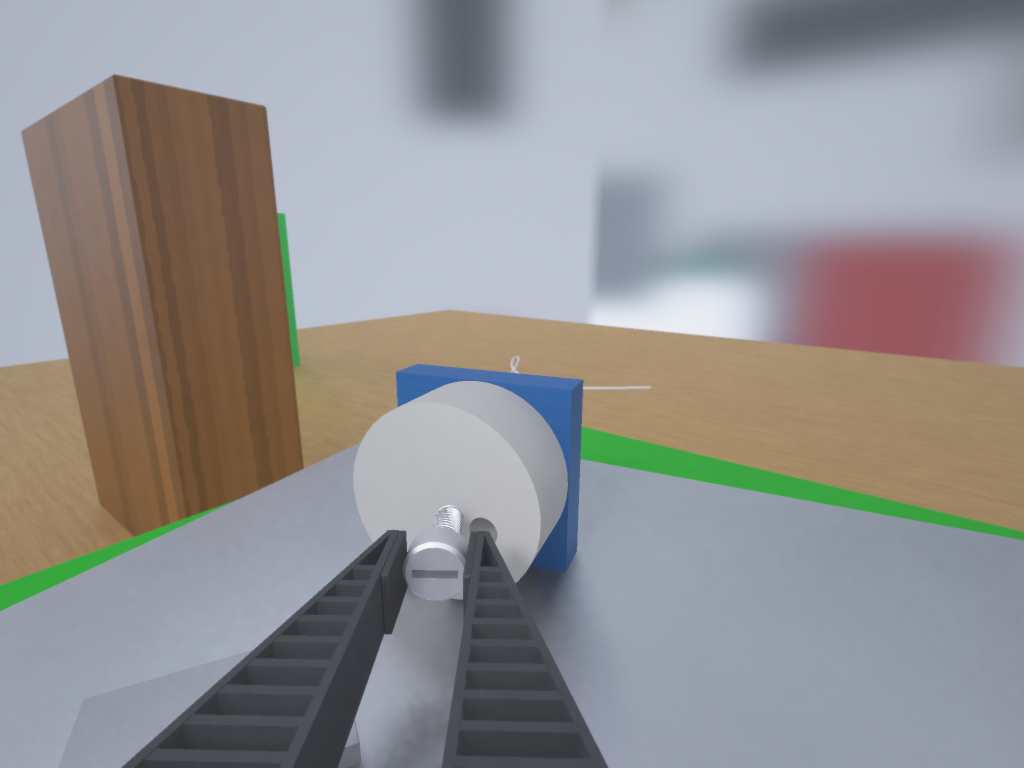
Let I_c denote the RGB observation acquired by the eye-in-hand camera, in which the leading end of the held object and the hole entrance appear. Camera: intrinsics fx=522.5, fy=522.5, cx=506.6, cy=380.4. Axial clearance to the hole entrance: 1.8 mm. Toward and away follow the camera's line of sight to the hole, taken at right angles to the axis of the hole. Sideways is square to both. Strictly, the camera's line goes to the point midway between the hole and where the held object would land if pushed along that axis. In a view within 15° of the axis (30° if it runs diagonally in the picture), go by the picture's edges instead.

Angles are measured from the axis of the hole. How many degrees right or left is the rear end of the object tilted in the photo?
16° right.
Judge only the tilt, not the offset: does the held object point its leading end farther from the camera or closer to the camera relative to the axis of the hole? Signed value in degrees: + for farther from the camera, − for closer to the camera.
14
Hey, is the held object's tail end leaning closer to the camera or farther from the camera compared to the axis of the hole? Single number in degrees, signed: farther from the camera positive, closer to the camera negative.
-14
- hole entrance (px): (483, 531)
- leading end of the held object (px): (450, 517)
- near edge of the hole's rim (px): (491, 522)
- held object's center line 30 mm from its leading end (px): (436, 568)
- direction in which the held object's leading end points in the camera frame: [0.02, -0.24, 0.97]
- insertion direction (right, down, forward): [0.38, -0.23, 0.90]
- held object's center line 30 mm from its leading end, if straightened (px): (401, 564)
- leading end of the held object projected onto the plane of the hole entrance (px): (452, 514)
